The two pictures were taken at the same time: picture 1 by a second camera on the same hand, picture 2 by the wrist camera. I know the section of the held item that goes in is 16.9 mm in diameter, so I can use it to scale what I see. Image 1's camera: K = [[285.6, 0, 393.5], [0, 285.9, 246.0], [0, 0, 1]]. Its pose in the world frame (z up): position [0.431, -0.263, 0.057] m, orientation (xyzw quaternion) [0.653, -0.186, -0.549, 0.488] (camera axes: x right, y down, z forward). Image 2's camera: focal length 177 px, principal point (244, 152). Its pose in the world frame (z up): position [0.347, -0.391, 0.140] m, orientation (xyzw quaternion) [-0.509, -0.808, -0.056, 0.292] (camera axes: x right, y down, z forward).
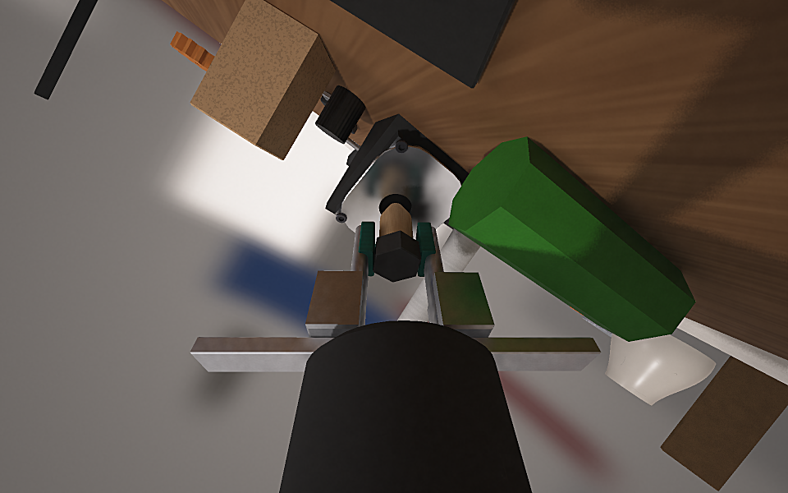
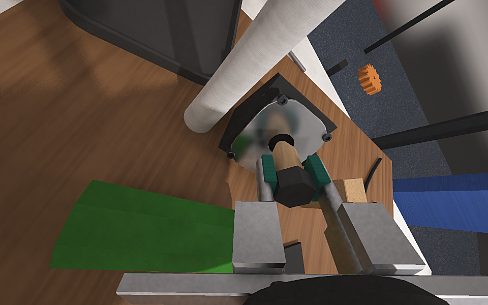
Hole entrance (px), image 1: (395, 208)
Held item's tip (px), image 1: (395, 209)
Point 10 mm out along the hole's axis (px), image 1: (395, 218)
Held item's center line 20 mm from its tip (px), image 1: (396, 232)
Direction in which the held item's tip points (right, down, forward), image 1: [-0.01, -0.68, 0.74]
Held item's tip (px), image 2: (281, 145)
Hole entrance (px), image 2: (281, 144)
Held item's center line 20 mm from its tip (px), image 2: (286, 165)
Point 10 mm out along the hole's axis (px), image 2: (283, 153)
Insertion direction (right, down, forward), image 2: [0.00, -0.63, 0.78]
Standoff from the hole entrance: 0.001 m
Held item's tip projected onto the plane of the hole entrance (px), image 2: (281, 144)
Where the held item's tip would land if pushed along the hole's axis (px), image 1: (395, 208)
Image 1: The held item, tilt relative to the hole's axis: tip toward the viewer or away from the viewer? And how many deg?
0 deg
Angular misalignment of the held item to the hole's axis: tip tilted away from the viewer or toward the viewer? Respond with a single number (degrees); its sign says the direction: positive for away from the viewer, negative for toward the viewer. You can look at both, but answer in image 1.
0
